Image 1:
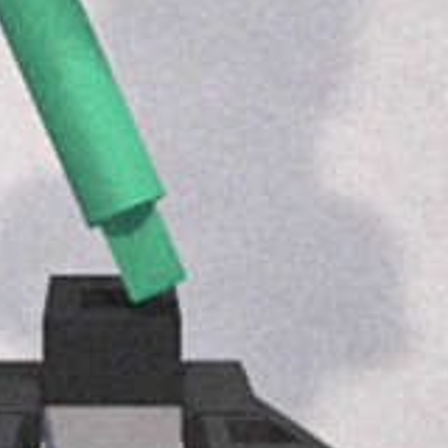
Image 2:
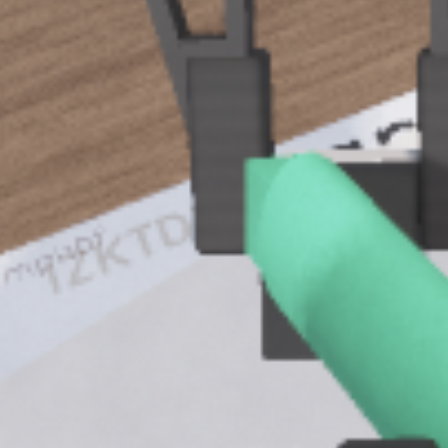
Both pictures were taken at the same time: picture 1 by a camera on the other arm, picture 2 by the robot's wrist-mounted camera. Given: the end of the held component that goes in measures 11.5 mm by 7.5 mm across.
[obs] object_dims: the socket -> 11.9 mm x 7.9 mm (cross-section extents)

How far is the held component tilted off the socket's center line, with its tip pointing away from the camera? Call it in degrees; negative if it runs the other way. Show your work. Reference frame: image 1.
If it were straight, the held component would be seen about 75° from end-on
It's seen about 89° from end-on
Its rear end leans 89 - 75 = 14° farther from the camera, so its tip points closer to the camera
So: -14
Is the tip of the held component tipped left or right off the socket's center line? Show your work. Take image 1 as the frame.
Tip at (161,289)
30 mm back along its center line: (68,77)
If it were straight, that would be at (163,56)
The difference has a component of 95.7 px left
At about 7.88 px/mm, that's 95.7 / 7.88 = 12.1 mm
Its rear end leans asin(12.1 / 30) = 24° that way, so its tip points right
So: Right
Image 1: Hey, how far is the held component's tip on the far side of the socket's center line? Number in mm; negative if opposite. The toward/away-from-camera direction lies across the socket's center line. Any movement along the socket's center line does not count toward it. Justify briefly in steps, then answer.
Tip at (161,289), socket at (111,295)
Gap along the axis ≈ 3.1 mm
Pushed straight in, it lands at (161,312)
Its miss has a component of 16.6 px closer to the camera
Scale that way ≈ 2.07 px/mm
Offset = 16.6 / 2.07 = 8.0 mm
So: -8.0
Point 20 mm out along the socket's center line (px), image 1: (111,149)
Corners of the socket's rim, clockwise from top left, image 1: (83,284), (140,284), (142,307), (81,307)
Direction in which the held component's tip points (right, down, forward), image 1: [0.40, 0.92, -0.02]
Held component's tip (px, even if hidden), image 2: (277,201)
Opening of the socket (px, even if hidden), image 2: (338,267)
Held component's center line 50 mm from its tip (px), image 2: (439,387)
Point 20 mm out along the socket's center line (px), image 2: (320,298)
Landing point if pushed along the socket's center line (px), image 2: (280,198)
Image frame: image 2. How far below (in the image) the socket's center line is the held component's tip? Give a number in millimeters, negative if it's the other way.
-8.1
